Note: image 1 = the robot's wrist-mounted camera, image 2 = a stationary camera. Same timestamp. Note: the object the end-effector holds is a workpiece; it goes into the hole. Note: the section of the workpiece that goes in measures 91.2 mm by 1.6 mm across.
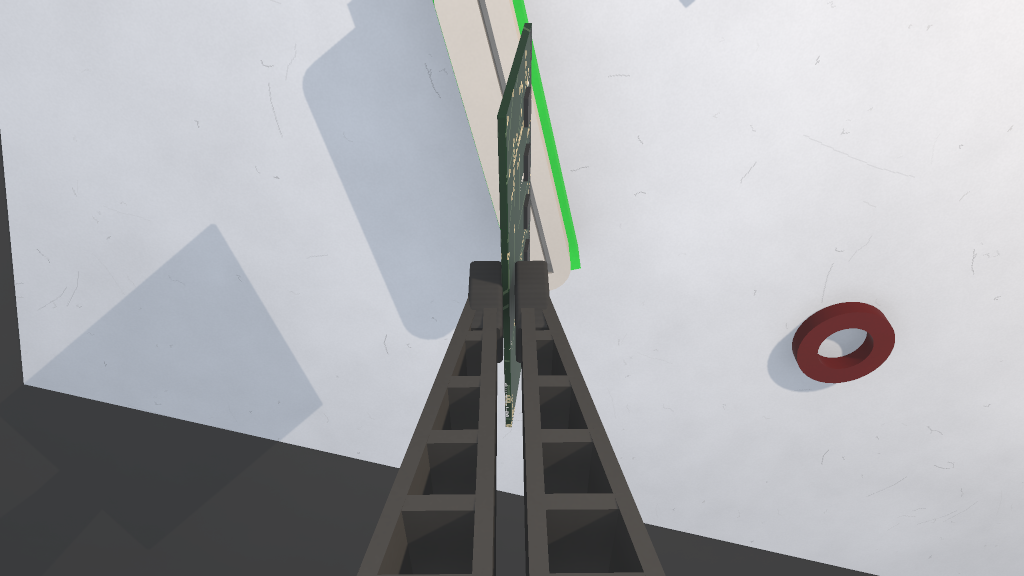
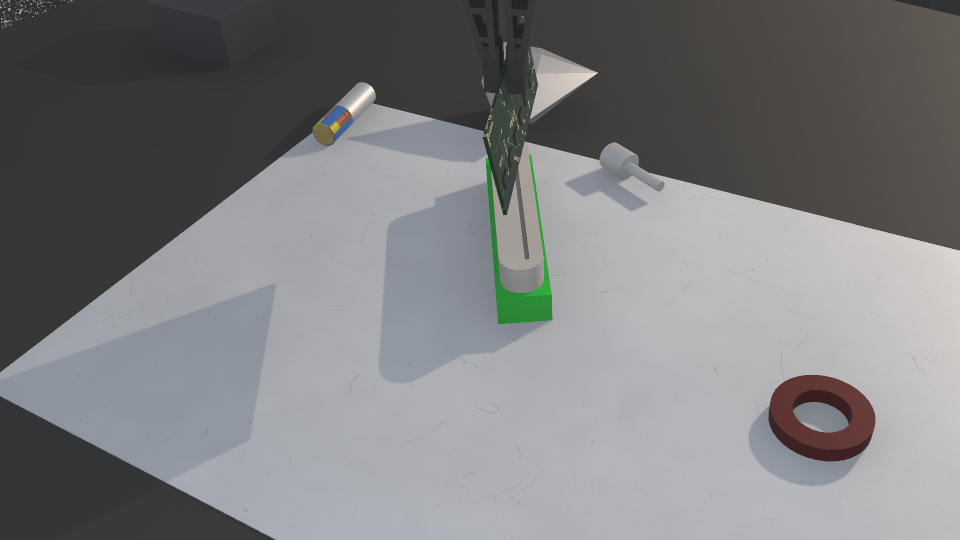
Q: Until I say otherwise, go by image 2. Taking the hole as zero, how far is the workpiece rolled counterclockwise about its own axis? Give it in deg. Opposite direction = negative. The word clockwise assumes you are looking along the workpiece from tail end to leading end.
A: -13
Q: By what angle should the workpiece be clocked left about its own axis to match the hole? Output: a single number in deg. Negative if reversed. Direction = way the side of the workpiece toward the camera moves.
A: -13
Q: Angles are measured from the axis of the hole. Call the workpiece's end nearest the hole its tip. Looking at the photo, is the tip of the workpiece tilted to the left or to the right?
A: To the right.
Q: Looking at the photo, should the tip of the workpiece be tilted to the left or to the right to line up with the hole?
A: To the left.
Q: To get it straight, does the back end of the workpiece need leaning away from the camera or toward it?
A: Away from the camera
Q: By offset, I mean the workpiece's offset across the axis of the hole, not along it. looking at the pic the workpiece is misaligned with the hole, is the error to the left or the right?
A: to the right
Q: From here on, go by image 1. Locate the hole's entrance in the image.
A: [519, 149]
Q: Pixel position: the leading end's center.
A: [527, 195]
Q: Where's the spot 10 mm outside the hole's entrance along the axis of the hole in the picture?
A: [519, 164]
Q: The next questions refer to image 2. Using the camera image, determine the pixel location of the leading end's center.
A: [522, 145]
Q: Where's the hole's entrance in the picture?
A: [519, 197]
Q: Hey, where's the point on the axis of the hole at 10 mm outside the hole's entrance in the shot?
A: [518, 179]
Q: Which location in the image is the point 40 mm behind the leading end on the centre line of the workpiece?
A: [504, 69]
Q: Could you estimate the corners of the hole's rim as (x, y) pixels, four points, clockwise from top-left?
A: [511, 147], [515, 146], [529, 256], [524, 256]
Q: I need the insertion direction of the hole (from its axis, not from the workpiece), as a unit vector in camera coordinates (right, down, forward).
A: [0.07, 0.77, 0.63]
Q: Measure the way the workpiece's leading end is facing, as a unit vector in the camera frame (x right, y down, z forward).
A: [0.21, 0.70, 0.68]
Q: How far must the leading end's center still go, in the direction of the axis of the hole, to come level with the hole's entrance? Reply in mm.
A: 28.0 mm
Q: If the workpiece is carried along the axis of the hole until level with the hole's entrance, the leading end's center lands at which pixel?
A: [524, 197]
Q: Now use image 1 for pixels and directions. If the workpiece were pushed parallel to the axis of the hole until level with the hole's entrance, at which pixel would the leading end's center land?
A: [526, 148]
